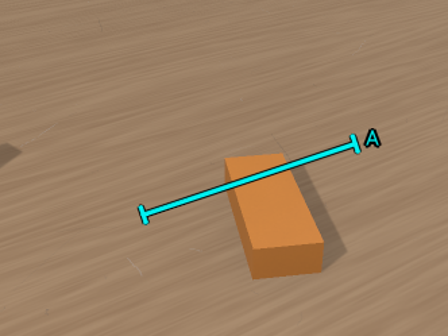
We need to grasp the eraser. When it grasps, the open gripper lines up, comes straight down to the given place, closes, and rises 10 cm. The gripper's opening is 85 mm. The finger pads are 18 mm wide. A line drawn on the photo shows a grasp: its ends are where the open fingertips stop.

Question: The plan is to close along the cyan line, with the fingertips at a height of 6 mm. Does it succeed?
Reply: Yes.
